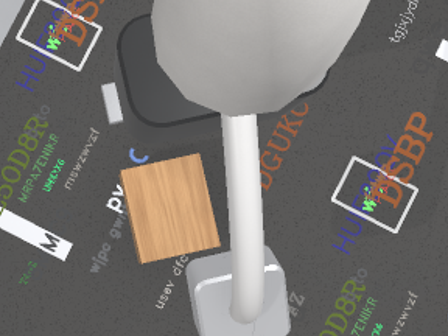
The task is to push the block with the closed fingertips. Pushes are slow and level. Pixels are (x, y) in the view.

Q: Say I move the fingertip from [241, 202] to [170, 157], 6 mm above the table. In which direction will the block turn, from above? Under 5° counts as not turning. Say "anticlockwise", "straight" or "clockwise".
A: anticlockwise

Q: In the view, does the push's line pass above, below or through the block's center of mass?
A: Above it

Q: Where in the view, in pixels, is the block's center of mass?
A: [168, 209]

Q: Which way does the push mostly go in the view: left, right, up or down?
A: left
